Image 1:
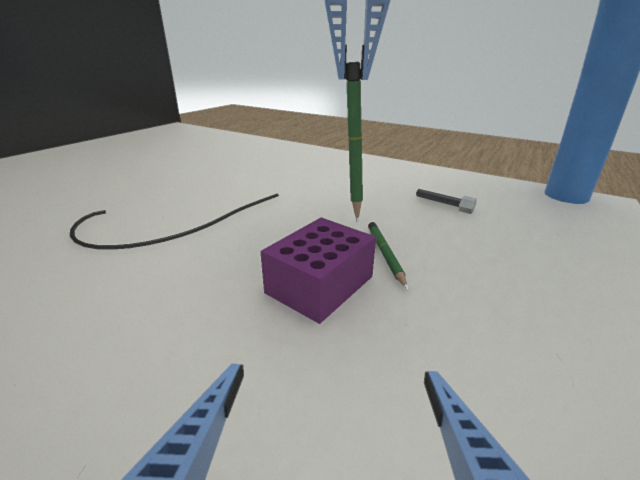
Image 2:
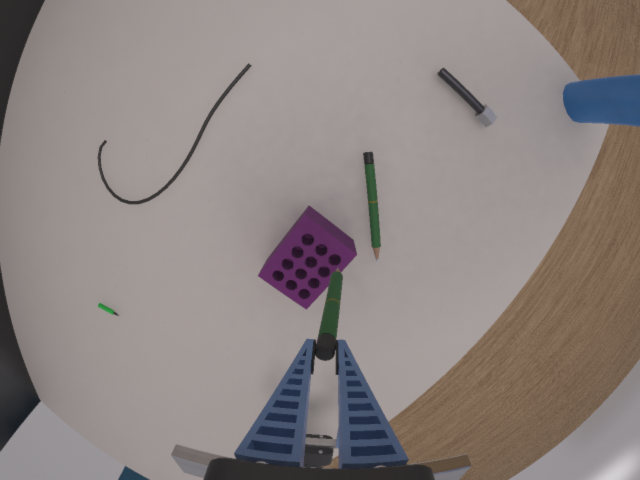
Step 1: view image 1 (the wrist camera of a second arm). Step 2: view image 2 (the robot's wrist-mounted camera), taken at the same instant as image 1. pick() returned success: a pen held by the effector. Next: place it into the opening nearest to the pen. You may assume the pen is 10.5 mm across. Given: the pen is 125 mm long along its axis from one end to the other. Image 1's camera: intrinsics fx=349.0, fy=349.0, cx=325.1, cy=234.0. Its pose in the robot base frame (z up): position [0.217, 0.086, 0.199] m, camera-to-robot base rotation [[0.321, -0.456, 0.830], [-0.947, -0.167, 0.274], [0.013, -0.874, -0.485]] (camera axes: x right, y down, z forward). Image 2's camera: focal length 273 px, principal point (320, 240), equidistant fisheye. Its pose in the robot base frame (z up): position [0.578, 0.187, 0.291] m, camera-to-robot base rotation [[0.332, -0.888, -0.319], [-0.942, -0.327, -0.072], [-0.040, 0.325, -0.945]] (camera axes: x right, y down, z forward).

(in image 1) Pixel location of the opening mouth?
(352, 239)
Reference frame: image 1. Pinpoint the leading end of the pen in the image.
(357, 222)
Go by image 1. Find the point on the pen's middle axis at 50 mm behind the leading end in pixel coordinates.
(355, 165)
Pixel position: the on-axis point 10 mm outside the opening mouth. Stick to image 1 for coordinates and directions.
(353, 229)
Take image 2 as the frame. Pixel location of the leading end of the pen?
(338, 268)
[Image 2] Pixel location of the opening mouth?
(334, 260)
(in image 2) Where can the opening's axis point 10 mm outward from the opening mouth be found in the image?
(334, 264)
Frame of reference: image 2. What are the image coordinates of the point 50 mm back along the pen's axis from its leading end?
(334, 291)
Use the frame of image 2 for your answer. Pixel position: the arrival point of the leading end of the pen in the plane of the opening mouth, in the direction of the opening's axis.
(337, 260)
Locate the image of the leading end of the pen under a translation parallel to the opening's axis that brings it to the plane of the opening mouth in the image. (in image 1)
(356, 240)
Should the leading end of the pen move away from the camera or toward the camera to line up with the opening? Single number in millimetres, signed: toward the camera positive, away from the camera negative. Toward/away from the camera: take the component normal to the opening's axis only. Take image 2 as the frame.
+0.9
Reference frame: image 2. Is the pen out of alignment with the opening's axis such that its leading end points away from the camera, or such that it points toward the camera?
away
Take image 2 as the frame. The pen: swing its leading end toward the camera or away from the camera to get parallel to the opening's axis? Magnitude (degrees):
toward, 4.2°
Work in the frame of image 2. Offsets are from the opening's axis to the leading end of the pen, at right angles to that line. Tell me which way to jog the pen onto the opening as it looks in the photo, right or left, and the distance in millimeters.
Left, 3.0 millimeters
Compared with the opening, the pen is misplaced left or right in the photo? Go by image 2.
Right
